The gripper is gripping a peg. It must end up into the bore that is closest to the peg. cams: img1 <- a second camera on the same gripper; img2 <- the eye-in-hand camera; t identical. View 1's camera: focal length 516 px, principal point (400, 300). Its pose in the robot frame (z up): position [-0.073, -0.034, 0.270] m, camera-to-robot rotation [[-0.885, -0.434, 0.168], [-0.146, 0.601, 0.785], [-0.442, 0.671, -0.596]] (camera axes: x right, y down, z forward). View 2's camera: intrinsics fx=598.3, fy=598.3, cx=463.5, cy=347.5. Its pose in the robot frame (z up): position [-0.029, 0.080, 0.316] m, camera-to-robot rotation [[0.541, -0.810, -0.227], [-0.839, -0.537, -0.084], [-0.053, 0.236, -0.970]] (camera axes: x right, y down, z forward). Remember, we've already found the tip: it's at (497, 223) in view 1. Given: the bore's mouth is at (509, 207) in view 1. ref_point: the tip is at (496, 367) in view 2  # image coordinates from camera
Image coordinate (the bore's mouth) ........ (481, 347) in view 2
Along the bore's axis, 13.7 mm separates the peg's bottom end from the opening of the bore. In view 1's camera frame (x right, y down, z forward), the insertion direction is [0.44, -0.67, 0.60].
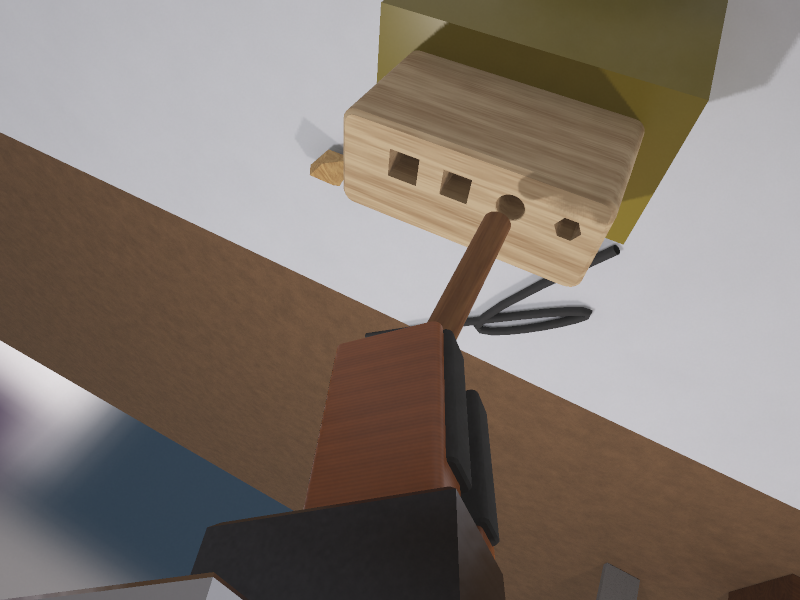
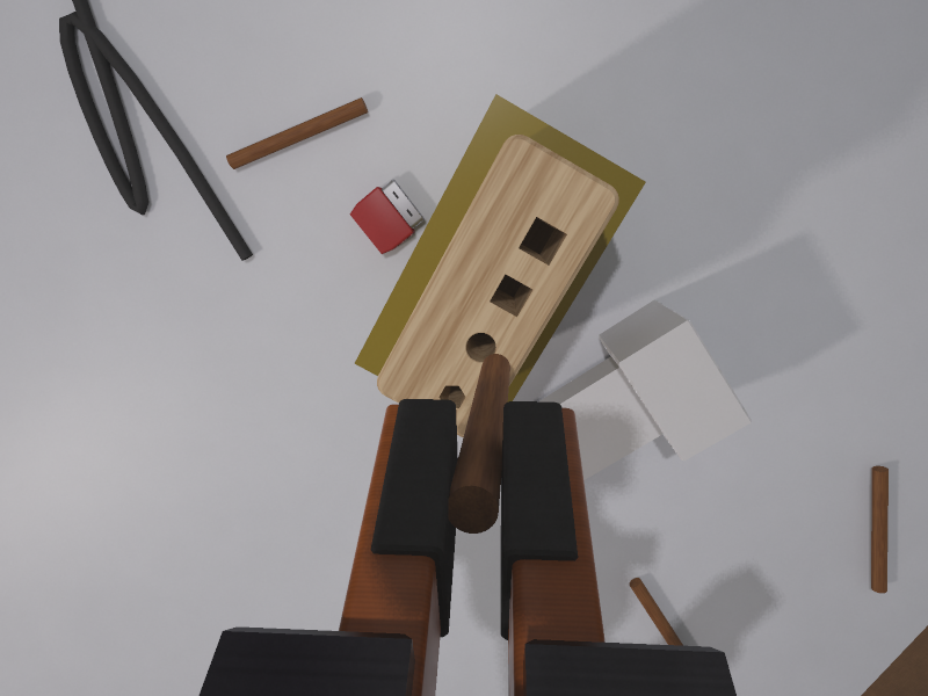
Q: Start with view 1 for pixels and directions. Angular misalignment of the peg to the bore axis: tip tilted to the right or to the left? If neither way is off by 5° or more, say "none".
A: none

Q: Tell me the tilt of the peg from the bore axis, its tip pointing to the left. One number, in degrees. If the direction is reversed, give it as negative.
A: 2

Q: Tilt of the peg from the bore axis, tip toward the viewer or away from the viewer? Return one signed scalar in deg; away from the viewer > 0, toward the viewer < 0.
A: -2

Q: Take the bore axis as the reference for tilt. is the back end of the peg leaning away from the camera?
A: yes

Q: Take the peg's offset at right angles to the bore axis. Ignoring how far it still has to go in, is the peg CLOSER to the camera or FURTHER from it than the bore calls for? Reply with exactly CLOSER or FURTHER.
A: CLOSER

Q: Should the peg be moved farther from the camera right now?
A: Yes
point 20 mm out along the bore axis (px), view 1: (486, 250)
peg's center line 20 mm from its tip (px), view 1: (470, 274)
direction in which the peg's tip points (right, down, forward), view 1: [0.42, -0.70, 0.57]
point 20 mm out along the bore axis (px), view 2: (479, 366)
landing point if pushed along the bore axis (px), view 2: (496, 354)
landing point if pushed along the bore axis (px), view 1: (513, 194)

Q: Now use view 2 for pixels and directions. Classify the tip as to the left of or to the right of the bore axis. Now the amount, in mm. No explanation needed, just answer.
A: 4.3 mm right

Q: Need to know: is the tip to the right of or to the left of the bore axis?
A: right
